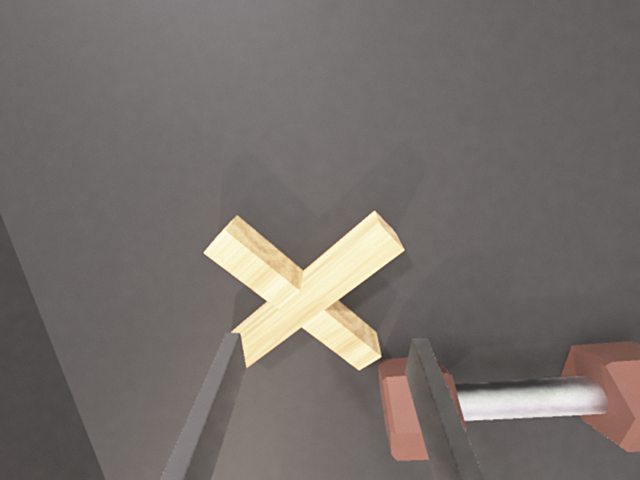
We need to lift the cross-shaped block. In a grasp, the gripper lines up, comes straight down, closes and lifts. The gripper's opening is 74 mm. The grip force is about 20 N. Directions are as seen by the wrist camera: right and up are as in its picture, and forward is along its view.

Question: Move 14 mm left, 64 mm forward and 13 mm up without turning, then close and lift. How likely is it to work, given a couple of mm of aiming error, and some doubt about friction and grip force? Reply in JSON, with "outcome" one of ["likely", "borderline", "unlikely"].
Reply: {"outcome": "likely"}
